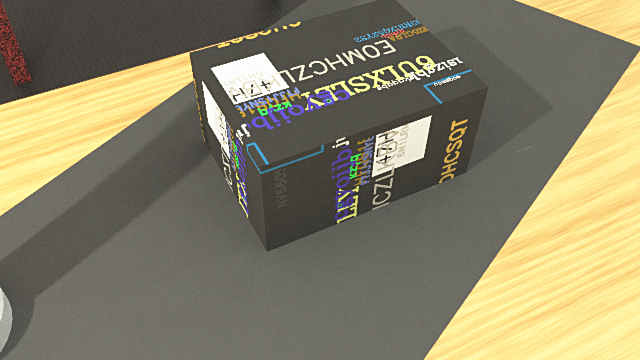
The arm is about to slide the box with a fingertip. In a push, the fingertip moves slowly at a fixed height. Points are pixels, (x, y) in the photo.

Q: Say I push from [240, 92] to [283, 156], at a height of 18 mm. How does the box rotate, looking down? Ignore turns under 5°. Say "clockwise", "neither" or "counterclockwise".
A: counterclockwise
